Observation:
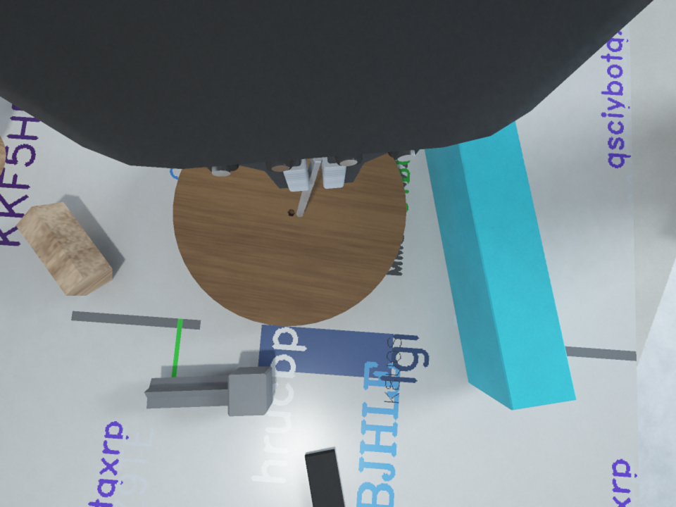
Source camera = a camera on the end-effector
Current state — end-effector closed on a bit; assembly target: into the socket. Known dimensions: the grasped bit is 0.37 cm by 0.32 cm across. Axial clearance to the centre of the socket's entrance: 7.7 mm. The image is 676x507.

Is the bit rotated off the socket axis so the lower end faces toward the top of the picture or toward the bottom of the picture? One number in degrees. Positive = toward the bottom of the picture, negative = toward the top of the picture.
-1.4
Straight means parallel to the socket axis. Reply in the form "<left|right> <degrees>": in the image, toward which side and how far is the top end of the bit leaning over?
right 9.0
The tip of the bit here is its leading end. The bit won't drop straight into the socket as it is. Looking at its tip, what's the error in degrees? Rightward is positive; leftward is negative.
-9.0°
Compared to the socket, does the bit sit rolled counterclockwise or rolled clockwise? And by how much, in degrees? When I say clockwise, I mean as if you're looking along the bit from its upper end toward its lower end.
Can't tell exactly from this view: somewhere between 16.0 deg clockwise and 19.0 deg counterclockwise. I'd look again from closer, or from another side.
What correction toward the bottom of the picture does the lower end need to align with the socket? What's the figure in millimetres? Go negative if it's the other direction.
-2.5
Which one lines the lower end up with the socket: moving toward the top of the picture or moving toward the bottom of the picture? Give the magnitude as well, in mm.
Up, 2.5 mm
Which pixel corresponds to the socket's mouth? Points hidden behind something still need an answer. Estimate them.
(291, 212)
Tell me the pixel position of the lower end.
(299, 214)
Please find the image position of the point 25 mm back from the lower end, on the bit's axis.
(303, 203)
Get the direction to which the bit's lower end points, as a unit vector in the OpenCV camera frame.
[-0.15, 0.09, 0.98]
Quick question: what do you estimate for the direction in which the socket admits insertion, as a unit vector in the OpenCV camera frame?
[0.00, 0.11, 0.99]
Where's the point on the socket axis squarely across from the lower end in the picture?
(289, 209)
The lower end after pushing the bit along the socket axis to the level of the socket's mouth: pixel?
(301, 217)
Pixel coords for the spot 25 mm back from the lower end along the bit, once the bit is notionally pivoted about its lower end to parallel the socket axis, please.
(294, 201)
